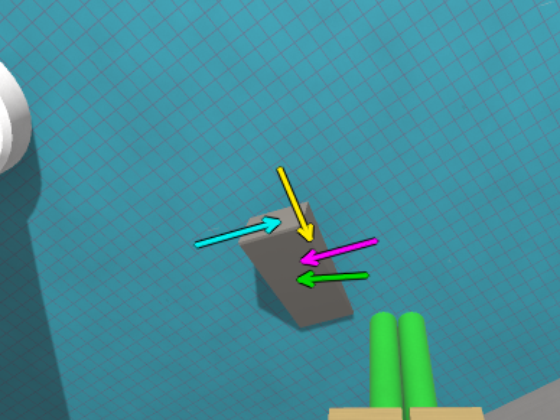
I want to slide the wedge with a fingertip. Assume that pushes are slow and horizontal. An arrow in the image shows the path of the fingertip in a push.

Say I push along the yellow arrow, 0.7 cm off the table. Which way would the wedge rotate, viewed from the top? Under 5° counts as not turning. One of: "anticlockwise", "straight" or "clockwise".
clockwise
